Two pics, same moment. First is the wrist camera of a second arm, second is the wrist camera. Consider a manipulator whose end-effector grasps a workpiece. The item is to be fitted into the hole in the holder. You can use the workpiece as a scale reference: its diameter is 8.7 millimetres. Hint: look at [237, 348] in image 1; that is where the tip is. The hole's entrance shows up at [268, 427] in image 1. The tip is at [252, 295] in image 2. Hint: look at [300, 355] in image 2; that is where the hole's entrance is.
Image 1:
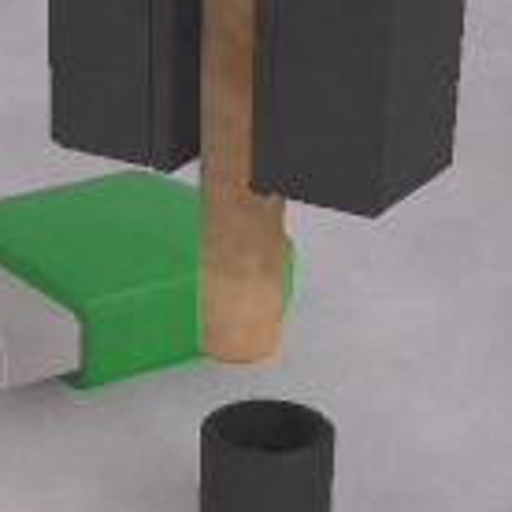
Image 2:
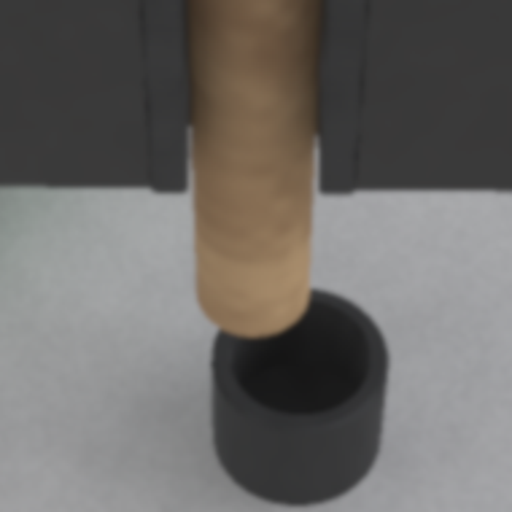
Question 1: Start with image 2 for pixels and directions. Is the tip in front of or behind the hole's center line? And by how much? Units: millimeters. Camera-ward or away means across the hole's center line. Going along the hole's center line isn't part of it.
0.2 mm in front
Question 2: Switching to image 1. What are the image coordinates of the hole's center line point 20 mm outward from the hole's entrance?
[274, 249]
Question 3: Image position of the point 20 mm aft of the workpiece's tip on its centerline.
[242, 164]
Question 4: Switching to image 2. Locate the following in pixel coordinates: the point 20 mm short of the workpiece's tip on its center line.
[253, 122]
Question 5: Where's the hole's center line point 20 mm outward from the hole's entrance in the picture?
[306, 197]
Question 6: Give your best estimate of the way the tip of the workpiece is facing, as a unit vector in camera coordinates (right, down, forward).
[-0.05, 0.61, 0.79]
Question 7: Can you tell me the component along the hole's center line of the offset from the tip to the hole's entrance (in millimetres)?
8.1
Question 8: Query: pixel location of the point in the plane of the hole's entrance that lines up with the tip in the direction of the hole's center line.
[252, 356]
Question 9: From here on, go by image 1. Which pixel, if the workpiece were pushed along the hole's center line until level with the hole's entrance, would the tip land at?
[236, 418]
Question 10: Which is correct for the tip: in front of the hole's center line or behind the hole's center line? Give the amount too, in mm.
1.8 mm behind
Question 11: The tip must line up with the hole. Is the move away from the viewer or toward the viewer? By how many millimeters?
1.8 mm toward
